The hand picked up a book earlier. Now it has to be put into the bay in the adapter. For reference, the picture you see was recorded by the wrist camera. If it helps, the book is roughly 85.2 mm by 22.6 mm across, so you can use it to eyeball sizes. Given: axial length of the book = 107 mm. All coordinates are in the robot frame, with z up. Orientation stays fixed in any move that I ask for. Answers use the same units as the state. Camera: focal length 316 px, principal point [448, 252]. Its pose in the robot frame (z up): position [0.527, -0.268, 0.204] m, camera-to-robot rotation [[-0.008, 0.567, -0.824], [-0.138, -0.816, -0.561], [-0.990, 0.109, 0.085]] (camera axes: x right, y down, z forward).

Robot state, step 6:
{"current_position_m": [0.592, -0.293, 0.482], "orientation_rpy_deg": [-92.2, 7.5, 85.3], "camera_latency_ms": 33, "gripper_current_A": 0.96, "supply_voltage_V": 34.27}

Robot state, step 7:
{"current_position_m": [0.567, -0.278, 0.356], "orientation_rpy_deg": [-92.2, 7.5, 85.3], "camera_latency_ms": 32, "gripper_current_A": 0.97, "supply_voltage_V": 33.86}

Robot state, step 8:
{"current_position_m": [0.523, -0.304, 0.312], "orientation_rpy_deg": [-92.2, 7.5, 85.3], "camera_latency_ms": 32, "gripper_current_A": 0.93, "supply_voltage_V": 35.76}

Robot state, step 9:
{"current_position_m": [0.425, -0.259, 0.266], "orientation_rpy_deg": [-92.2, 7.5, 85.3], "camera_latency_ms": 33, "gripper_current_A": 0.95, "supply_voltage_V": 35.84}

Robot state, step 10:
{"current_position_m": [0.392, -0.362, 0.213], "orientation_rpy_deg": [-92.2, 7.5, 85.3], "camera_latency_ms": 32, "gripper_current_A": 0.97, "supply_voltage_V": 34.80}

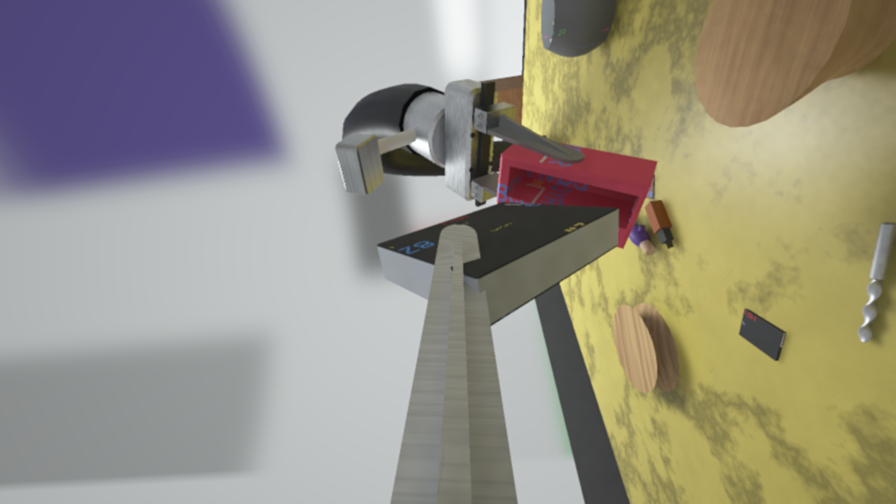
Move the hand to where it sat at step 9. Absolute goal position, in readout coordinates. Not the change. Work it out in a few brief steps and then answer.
Now at [0.392, -0.362, 0.213]
Move by [0.033, 0.103, 0.053]
x: 0.392 + 0.033 = 0.425
y: -0.362 + 0.103 = -0.259
z: 0.213 + 0.053 = 0.266
Answer: [0.425, -0.259, 0.266]
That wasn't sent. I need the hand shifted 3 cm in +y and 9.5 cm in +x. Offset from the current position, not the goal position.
[0.095, 0.030, 0.000]
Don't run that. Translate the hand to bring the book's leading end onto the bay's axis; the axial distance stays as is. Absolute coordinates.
[0.392, -0.357, 0.213]
